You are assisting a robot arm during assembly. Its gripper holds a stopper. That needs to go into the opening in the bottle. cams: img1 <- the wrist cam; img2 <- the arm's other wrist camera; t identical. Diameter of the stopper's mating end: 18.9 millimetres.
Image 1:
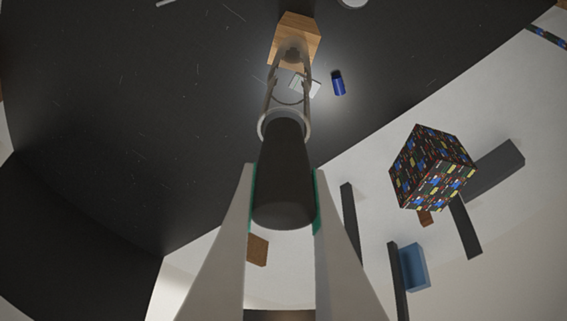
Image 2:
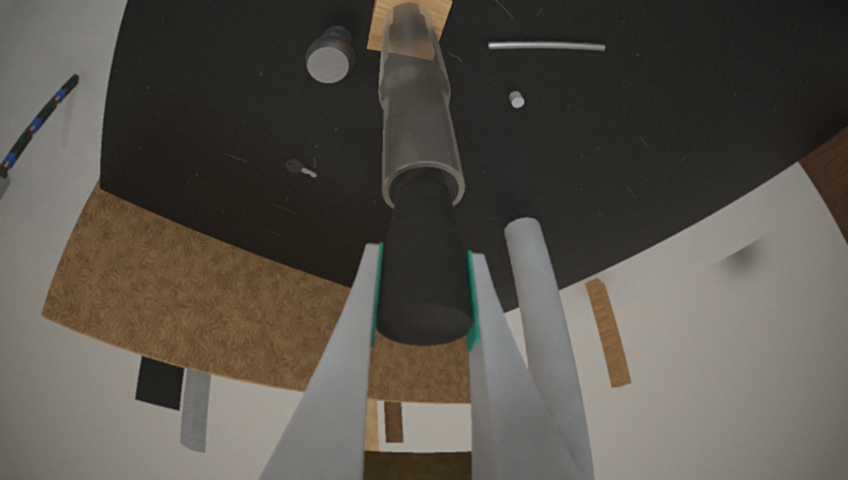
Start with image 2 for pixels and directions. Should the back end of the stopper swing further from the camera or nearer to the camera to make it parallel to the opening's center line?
Further
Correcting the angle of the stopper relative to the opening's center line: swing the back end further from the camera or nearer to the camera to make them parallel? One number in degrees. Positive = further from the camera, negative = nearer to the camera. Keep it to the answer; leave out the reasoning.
7
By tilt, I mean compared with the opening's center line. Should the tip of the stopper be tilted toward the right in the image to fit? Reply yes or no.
no
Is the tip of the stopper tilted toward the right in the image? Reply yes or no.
yes
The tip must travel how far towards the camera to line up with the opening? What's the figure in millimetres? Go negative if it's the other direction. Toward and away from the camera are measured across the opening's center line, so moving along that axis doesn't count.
0.8
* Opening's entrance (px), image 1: (283, 130)
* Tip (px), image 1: (283, 130)
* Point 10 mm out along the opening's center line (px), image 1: (281, 145)
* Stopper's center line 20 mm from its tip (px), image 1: (283, 168)
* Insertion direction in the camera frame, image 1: [0.07, -0.68, 0.73]
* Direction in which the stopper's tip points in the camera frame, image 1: [0.00, -0.76, 0.65]
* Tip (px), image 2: (423, 197)
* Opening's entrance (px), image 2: (423, 192)
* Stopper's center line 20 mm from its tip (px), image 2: (423, 254)
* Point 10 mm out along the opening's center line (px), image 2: (426, 220)
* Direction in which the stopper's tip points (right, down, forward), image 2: [0.00, -0.76, 0.65]
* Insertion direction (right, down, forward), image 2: [-0.07, -0.83, 0.55]
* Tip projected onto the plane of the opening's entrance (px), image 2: (423, 194)
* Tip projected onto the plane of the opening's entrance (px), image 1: (283, 129)
